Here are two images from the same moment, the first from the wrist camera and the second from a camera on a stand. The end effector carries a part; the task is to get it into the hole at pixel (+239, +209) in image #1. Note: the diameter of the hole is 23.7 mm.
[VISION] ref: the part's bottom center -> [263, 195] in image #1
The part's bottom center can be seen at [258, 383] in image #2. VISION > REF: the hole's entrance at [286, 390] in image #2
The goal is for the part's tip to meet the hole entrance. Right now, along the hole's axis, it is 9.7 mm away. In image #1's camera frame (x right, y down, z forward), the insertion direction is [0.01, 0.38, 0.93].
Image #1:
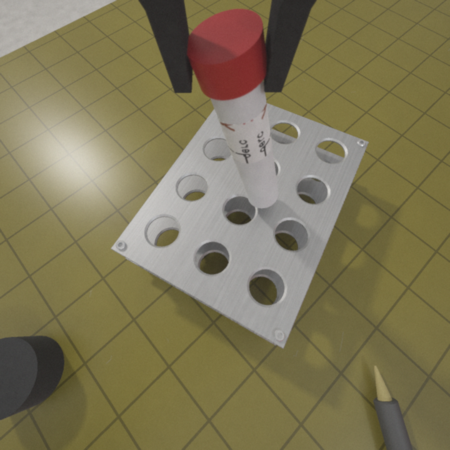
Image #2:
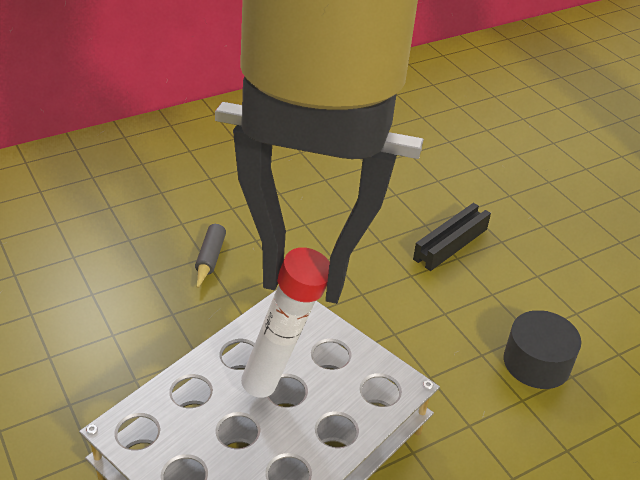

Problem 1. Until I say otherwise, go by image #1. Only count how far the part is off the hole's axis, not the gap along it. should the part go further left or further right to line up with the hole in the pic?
further left

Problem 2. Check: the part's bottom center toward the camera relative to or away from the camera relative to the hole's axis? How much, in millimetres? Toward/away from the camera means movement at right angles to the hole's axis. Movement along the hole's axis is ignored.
9.9 mm away

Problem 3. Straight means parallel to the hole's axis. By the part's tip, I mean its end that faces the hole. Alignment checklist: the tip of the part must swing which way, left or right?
left

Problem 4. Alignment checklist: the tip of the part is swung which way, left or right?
right
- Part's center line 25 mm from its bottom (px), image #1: [258, 176]
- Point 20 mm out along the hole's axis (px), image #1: [241, 196]
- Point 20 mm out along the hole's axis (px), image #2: [287, 369]
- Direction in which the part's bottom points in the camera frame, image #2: [-0.29, 0.67, 0.68]
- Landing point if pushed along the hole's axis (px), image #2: [258, 393]
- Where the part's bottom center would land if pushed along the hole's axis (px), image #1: [261, 201]

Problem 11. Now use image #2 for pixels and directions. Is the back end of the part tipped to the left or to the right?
right

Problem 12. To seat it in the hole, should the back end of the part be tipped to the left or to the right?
left
